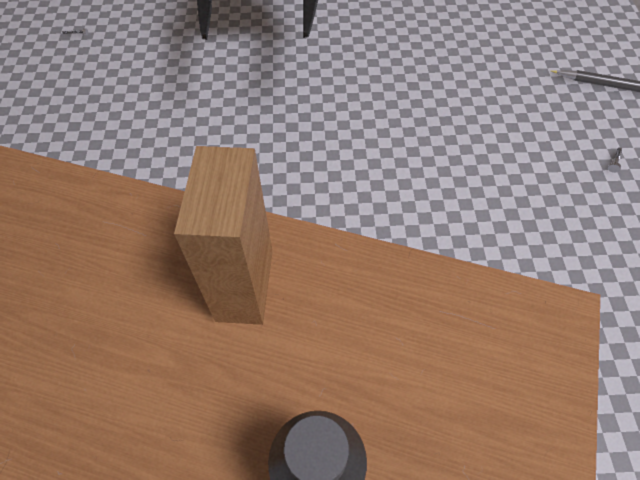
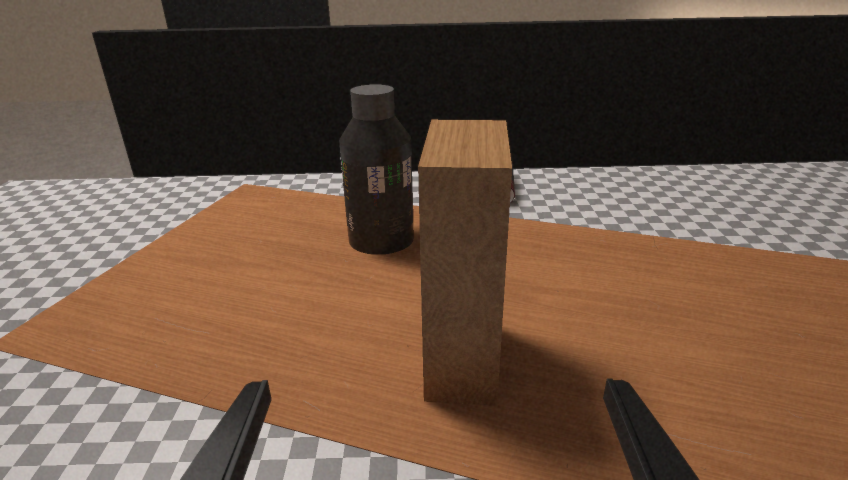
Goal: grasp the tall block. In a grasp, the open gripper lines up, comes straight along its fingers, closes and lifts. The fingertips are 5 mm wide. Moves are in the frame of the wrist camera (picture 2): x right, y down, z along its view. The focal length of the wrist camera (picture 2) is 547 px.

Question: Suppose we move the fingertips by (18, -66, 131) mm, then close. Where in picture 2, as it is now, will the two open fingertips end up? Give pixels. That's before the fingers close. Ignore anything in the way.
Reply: (392, 159) and (546, 157)

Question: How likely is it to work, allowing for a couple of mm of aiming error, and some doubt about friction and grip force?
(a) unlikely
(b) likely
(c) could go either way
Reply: b

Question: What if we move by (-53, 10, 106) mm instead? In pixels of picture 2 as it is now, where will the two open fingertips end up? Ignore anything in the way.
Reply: (212, 341) and (383, 340)

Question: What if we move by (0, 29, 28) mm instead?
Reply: (301, 471) and (567, 471)
